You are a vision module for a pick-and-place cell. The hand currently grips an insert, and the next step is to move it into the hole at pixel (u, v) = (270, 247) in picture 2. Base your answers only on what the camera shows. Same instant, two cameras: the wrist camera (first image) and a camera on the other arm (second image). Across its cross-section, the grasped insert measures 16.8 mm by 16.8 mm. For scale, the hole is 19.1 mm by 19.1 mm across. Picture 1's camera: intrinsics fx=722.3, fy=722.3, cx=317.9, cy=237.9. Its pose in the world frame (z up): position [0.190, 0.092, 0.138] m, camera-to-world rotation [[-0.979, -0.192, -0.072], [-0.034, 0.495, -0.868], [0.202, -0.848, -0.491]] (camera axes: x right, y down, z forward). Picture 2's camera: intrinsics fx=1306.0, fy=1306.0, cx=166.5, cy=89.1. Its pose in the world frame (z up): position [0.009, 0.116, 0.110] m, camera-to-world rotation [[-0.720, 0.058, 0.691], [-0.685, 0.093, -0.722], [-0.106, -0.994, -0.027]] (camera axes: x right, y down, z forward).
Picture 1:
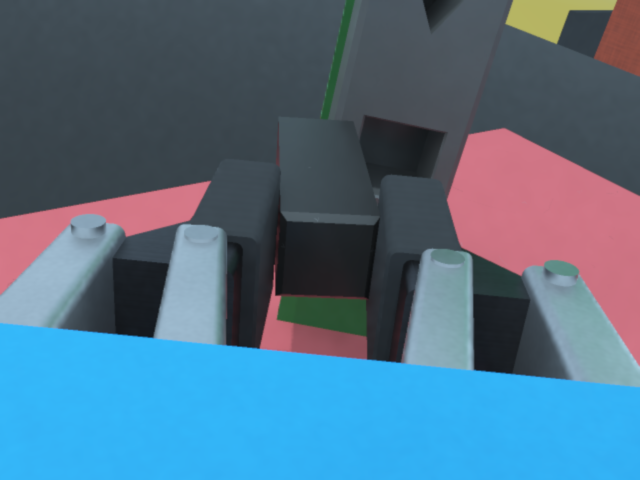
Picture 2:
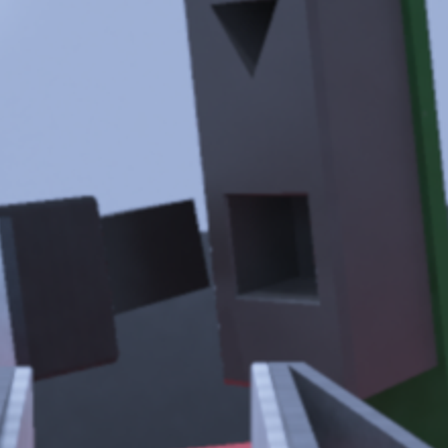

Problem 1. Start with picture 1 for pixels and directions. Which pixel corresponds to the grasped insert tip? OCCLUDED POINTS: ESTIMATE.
[313, 151]

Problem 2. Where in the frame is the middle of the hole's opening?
[395, 162]

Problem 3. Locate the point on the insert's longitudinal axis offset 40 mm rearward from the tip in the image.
[323, 235]

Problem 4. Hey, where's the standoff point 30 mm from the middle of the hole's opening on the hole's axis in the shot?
[403, 222]

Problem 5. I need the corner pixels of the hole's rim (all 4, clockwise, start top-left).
[365, 117], [445, 133], [422, 205], [347, 190]

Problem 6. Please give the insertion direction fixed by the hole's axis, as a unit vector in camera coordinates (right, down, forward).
[0.03, -0.49, 0.87]

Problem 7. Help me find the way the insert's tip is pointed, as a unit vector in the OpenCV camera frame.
[-0.05, -0.48, 0.87]

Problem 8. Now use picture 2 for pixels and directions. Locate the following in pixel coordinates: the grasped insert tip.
[171, 246]

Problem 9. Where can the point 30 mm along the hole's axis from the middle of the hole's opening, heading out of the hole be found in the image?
[157, 280]

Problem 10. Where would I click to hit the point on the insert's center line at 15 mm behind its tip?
[120, 259]

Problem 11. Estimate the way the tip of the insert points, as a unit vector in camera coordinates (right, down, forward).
[0.62, -0.06, 0.78]

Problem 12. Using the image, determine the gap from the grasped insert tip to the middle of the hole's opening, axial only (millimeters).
5.2 mm

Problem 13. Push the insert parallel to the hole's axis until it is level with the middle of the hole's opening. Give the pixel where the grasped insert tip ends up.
[190, 241]

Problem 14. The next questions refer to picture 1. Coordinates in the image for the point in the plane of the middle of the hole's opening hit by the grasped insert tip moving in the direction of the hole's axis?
[313, 143]

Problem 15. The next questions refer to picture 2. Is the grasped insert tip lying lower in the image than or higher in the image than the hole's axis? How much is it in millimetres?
Higher, 5.0 mm

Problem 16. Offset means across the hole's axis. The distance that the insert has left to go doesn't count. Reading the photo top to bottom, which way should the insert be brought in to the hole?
Toward the bottom

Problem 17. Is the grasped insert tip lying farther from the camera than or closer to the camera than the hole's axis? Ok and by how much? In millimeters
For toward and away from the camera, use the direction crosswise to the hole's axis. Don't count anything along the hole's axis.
Farther, 19.3 mm

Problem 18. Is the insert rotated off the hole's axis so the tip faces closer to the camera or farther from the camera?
Farther

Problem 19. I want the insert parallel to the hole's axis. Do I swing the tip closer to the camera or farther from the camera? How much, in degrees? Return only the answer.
Closer, 5°

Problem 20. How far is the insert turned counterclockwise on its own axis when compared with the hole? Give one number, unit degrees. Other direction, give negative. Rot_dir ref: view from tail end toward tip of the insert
7

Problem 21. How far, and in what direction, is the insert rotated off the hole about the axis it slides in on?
7 degrees counterclockwise
